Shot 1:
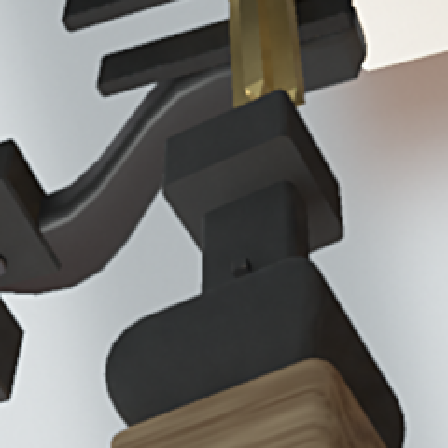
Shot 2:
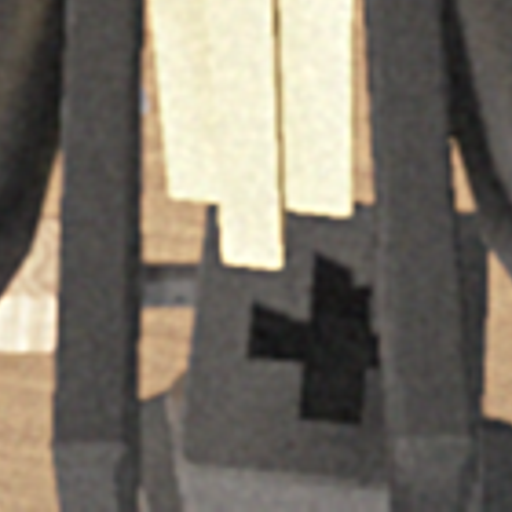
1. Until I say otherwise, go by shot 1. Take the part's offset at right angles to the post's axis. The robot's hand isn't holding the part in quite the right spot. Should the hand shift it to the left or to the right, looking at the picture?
It should shift it to the right.
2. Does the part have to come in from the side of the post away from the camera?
No
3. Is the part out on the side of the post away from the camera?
No
